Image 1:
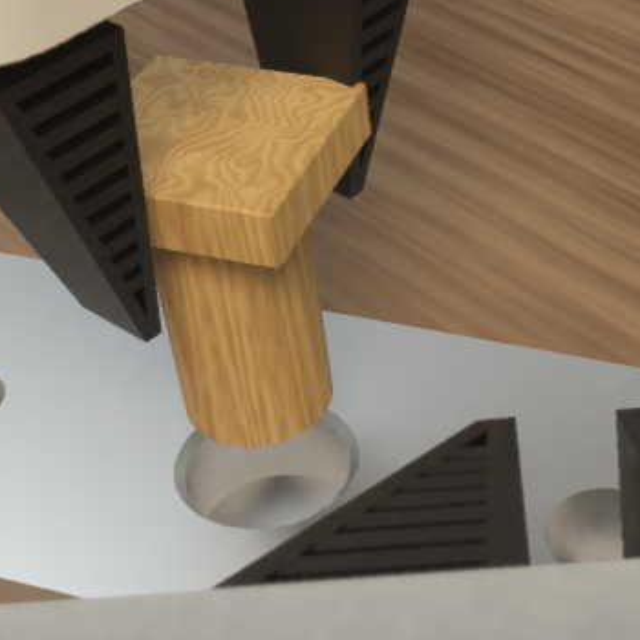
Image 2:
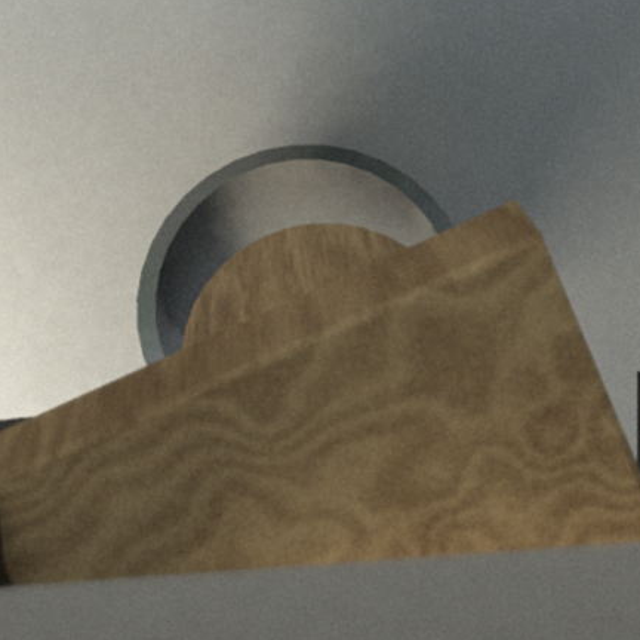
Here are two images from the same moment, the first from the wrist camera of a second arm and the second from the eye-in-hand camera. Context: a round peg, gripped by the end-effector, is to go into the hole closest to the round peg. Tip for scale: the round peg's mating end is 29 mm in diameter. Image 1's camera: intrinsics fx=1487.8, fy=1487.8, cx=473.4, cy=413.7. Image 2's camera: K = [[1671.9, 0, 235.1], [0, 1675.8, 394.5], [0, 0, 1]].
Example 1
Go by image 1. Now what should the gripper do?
It's lined up and straight, so slide it straight in.
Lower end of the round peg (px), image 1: [259, 395]
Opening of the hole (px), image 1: [266, 461]
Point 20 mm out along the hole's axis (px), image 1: [252, 388]
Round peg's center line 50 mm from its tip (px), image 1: [218, 182]
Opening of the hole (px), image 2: [306, 313]
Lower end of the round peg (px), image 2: [323, 363]
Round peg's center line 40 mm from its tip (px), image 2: [350, 513]
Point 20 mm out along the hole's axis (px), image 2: [314, 367]
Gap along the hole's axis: 18 mm
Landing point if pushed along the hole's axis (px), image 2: [315, 316]
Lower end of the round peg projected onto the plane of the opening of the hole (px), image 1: [271, 459]
